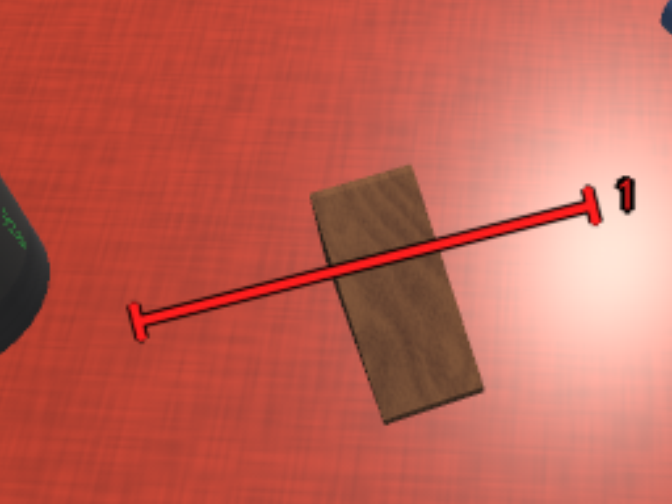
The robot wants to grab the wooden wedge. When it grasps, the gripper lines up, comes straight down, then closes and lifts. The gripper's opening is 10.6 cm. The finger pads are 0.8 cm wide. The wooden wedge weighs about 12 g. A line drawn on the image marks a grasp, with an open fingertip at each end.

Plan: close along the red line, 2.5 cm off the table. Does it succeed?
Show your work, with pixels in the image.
Open fingertips: [137, 321] and [591, 205]
Way in: clear.
Between the pads: nothing. They close 0.5 cm short of it.
Answer: No
